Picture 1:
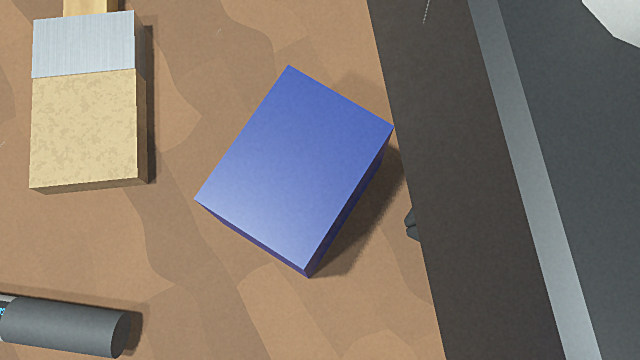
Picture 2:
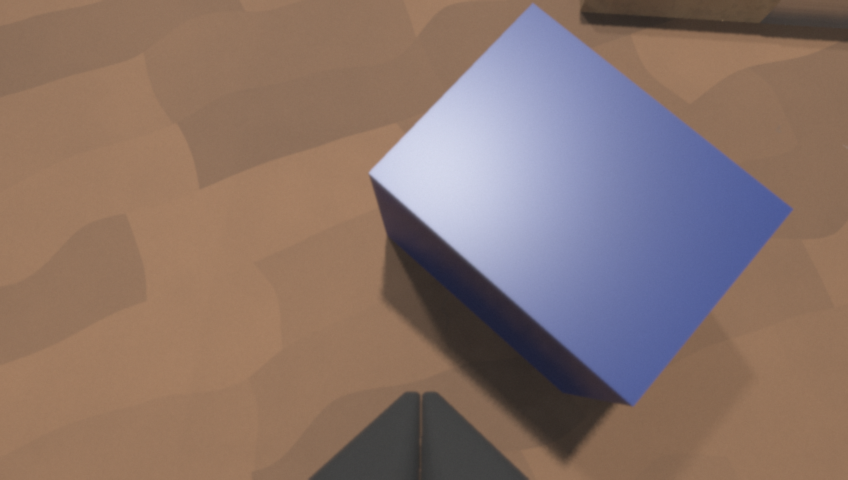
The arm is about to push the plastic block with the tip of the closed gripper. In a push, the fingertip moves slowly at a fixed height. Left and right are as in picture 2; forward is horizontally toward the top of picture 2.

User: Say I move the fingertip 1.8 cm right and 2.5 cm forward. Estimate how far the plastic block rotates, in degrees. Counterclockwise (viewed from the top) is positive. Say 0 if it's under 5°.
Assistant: 0
